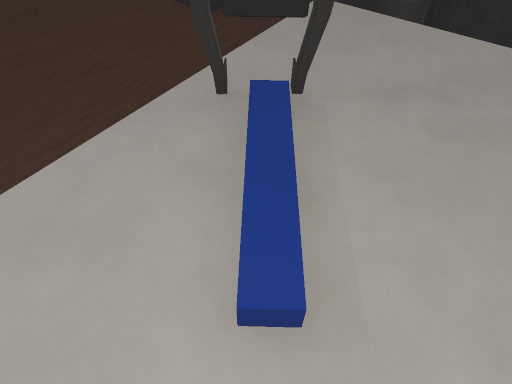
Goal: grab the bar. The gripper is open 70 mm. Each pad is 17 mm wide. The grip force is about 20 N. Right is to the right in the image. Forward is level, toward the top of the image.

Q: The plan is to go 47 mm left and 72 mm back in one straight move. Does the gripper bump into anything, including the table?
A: Yes
